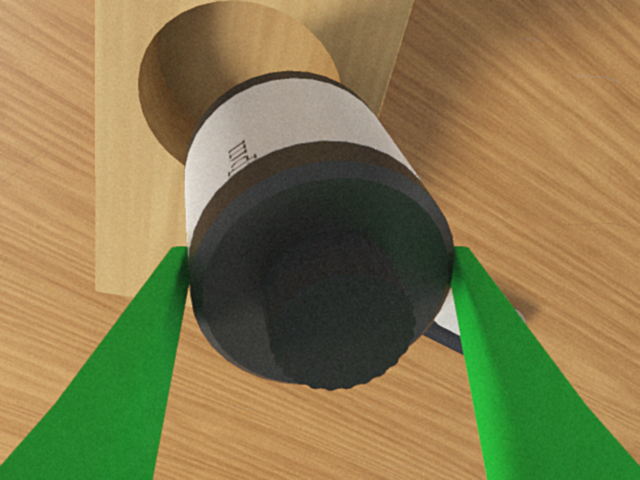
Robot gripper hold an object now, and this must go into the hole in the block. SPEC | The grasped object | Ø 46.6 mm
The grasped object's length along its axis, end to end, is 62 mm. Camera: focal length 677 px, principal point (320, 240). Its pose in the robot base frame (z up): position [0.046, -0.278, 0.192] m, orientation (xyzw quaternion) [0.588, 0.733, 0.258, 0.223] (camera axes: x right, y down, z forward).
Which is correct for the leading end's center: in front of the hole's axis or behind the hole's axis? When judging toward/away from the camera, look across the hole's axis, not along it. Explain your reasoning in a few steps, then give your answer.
Leading end at (286, 166), hole at (240, 101)
Gap along the axis ≈ 16.4 mm
Pushed straight in, it lands at (290, 130)
Its miss has a component of 18.5 px away from the viewer
Scale that way ≈ 3.55 px/mm
Offset = 18.5 / 3.55 = 5.2 mm
Final answer: behind

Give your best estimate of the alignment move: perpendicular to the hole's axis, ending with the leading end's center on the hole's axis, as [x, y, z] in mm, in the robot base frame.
[-5.1, -13.3, 0.0]

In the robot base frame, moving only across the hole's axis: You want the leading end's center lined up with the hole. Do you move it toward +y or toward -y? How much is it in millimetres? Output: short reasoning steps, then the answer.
Move to the right ≈ -13.2 mm, along [-0.01, 1.00, 0.00]
Move away from the viewer ≈ -5.2 mm, along [1.00, 0.01, 0.00]
y: -13.2 × 1.0 + -5.2 × 0.01 = -13.3 mm
Final answer: -y, 13.3 mm

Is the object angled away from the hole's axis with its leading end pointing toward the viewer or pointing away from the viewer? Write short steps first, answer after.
Leading end at (286, 166)
50 mm back along its center line: (328, 290)
If it were straight, that would be at (268, 325)
The difference has a component of 37.0 px toward the viewer
At about 4.09 px/mm, that's 37.0 / 4.09 = 9.0 mm
Its rear end leans asin(9.0 / 50) = 10° that way, so its leading end points away from the viewer
Final answer: away

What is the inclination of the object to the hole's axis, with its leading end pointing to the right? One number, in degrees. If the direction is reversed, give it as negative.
-10

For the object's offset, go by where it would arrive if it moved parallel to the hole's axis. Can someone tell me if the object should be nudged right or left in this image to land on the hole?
It should be nudged left.

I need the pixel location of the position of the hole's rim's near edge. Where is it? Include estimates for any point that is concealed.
(254, 3)

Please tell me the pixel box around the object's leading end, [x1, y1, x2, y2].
[193, 77, 374, 244]

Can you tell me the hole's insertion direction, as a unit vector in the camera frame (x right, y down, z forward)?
[0.02, -0.64, 0.77]

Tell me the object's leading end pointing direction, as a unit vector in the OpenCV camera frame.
[-0.19, -0.51, 0.84]
